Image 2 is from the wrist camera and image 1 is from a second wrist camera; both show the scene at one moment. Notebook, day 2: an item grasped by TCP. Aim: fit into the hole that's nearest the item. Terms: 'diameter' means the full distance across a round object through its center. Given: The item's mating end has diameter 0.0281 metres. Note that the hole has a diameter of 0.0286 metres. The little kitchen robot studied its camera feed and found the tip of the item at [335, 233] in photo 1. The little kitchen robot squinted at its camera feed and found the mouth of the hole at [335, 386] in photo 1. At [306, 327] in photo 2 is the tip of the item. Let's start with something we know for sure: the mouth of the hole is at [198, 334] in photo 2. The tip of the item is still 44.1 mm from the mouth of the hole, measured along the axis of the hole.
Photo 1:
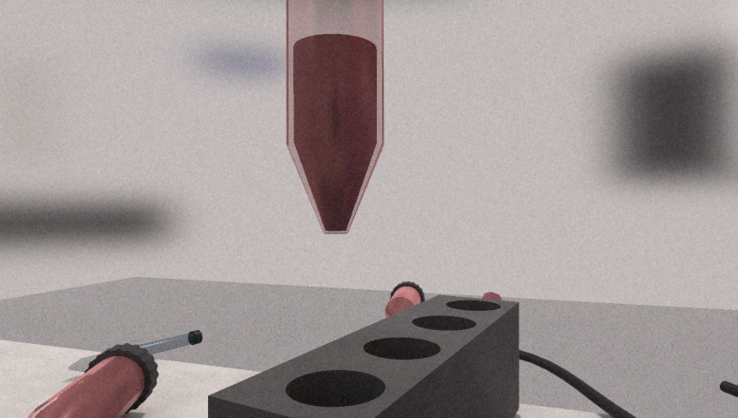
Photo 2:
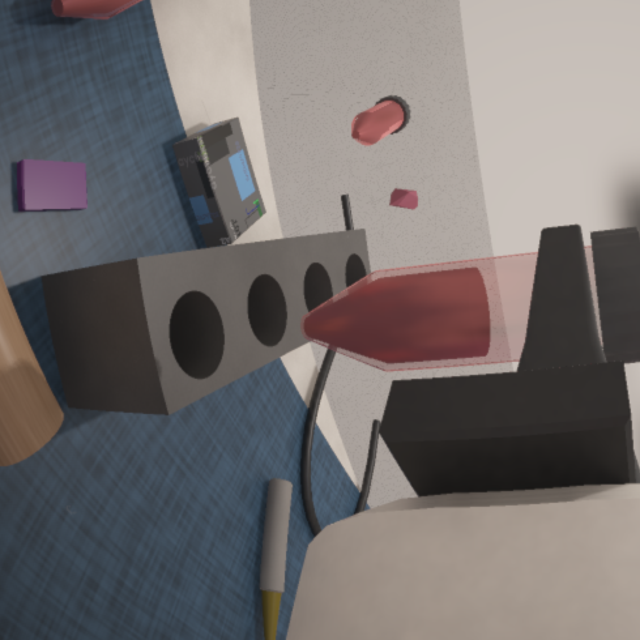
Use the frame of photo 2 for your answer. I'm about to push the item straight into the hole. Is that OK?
Yes. It's lined up and straight, so push it straight in.
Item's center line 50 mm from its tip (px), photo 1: [335, 59]
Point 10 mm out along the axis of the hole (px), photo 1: [335, 351]
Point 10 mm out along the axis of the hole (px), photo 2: [220, 333]
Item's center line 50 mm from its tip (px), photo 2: [469, 312]
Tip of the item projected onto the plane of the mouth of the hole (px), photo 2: [198, 334]
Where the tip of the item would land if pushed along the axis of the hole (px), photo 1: [335, 386]
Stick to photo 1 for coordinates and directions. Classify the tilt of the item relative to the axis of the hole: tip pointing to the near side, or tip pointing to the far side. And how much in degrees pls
0°
